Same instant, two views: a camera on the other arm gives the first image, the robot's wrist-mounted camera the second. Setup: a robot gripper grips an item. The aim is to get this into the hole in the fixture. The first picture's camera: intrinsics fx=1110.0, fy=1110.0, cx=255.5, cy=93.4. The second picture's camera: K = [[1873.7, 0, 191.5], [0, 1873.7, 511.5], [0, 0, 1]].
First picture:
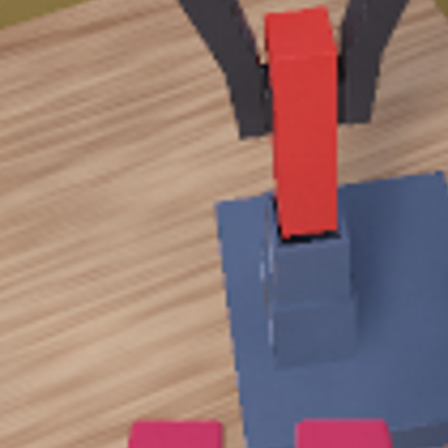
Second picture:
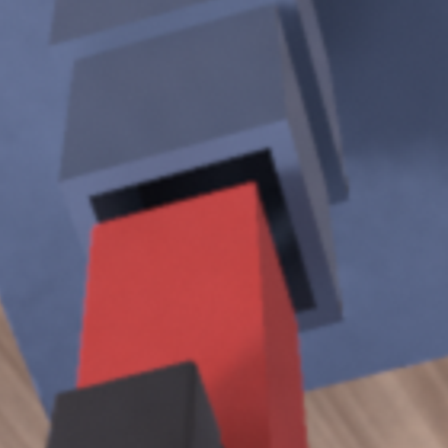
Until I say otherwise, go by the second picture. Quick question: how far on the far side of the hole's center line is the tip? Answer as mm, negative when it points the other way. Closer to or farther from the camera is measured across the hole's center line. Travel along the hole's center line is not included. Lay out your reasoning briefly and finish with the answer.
The second picture: tip at (196, 274), hole at (204, 253)
The first picture: tip at (305, 211), hole at (305, 216)
Let g be the gap along the axis, d the offset away from the second picture's camera, and s the offset to the right in the second picture
s ≈ -0.7 mm
In the second picture it looks 1.8 mm out along the axis: 0.47 g + 0.88 d = 1.8
In the first picture it looks 1.4 mm out along the axis: 0.56 g - 0.12 d + 0.82 s = 1.4
Solving: g = 3.6 mm, d = 0.1 mm
=> 0.1
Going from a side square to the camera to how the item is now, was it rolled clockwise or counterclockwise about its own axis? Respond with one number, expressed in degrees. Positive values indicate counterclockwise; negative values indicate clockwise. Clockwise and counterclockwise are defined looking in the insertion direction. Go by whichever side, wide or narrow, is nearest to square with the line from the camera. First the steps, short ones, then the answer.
Across its tip, its midline runs from (118, 295) to (276, 253)
Square to the camera, that would run from (114, 274) to (278, 274)
So it's rolled about 16° counterclockwise
=> 16
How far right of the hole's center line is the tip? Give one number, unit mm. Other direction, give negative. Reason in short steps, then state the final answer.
Tip at (196, 274), hole at (204, 253)
Gap along the axis ≈ 3.7 mm
Pushed straight in, it lands at (196, 254)
Its miss has a component of 8.4 px left
Scale that way ≈ 11.33 px/mm
Offset = 8.4 / 11.33 = 0.7 mm
=> -0.7
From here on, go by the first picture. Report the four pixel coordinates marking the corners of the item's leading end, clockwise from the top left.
(275, 193), (327, 186), (336, 230), (282, 237)
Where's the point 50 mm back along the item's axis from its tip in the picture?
(301, 90)
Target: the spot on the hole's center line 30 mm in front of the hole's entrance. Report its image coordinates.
(303, 149)
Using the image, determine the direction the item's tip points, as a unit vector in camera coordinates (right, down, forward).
[0.05, 0.64, 0.76]
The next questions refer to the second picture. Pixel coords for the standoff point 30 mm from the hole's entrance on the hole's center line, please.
(207, 441)
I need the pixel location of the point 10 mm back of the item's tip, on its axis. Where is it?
(196, 332)
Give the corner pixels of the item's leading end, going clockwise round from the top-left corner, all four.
(92, 224), (254, 180), (297, 323), (142, 362)
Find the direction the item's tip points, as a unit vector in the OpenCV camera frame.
[0.00, -0.58, 0.81]
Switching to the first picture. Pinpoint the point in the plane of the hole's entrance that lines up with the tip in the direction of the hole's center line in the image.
(305, 219)
